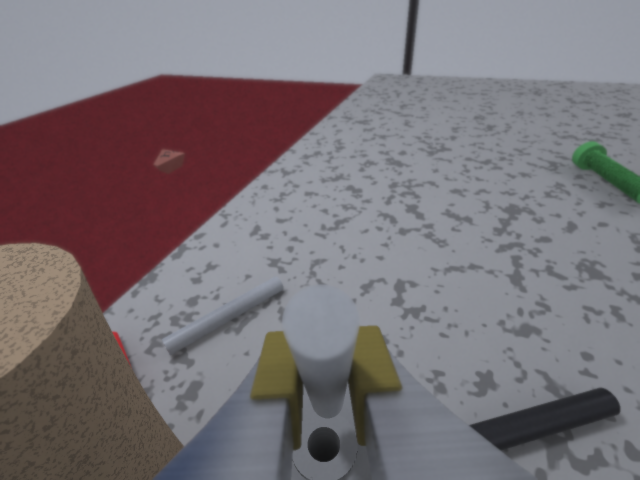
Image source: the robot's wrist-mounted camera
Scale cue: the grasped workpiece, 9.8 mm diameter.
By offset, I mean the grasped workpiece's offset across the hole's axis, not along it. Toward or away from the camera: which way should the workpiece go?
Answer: Toward the camera
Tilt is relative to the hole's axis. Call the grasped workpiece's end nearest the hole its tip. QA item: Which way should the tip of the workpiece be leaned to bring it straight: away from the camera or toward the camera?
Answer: The tip should be leaned 20° toward the camera.
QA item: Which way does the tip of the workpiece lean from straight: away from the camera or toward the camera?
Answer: The tip leans 20° away from the camera.
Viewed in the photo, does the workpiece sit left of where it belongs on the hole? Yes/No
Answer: No
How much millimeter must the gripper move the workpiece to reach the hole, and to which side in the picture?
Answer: 2 mm to the left
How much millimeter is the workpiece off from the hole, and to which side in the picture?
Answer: 2 mm to the right
